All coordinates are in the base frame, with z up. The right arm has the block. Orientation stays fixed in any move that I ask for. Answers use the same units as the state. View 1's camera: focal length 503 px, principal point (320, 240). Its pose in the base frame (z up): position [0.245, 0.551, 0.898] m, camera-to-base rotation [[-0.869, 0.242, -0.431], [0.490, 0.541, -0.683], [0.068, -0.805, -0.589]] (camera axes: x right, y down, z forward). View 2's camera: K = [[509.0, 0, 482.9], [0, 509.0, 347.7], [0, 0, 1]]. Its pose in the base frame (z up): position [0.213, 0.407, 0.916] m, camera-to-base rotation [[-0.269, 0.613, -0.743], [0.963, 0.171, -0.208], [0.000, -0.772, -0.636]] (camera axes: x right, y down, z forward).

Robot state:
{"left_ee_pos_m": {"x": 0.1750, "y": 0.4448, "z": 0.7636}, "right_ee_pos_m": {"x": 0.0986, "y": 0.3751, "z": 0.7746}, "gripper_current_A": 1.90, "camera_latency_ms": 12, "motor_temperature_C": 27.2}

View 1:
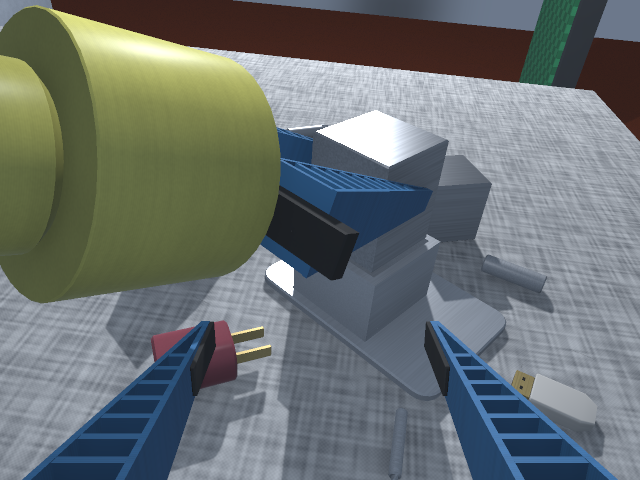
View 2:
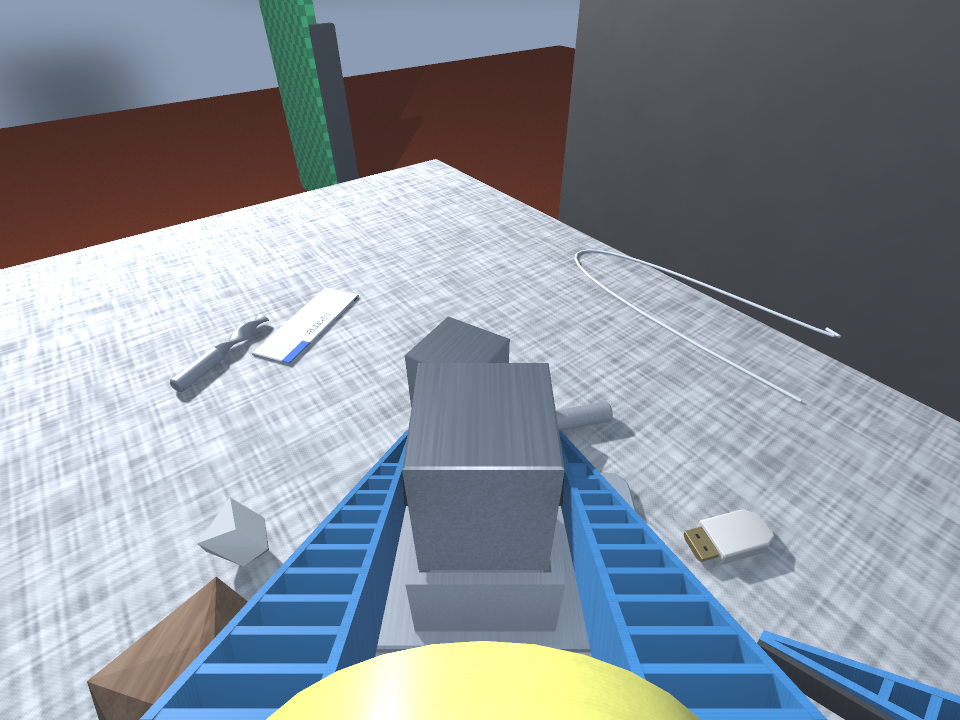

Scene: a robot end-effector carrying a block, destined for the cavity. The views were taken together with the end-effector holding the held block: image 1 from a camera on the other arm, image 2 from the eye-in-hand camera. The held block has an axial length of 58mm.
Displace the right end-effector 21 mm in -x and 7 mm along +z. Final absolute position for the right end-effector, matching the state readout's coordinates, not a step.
{"x": 0.0776, "y": 0.3751, "z": 0.7816}
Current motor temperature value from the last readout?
27.2 C
